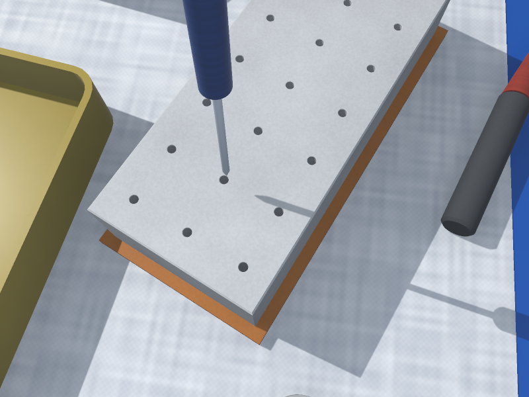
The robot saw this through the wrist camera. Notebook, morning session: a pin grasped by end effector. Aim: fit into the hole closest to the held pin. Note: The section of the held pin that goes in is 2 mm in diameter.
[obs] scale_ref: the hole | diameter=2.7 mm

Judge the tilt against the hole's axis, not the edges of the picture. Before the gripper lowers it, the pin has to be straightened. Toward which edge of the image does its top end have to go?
Left

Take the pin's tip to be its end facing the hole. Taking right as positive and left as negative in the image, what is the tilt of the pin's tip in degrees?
-2°

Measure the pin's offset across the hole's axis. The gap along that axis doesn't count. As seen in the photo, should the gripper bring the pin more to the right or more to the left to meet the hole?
It should bring it more to the left.

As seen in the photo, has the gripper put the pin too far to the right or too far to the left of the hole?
It has put it too far to the right.

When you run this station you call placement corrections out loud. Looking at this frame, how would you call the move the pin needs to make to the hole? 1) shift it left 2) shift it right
1

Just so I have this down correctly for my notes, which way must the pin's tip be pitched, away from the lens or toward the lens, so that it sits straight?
Away

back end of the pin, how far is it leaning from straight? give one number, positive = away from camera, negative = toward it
+3°

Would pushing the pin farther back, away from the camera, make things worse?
No
